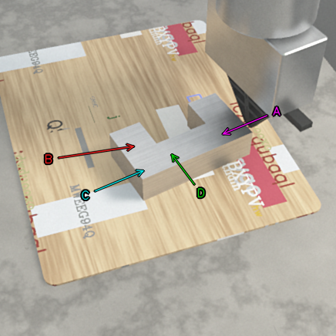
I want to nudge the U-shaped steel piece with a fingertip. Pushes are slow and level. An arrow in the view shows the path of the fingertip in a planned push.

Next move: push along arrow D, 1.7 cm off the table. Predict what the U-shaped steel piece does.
It slides, and turns clockwise by about 20° (seen from above).
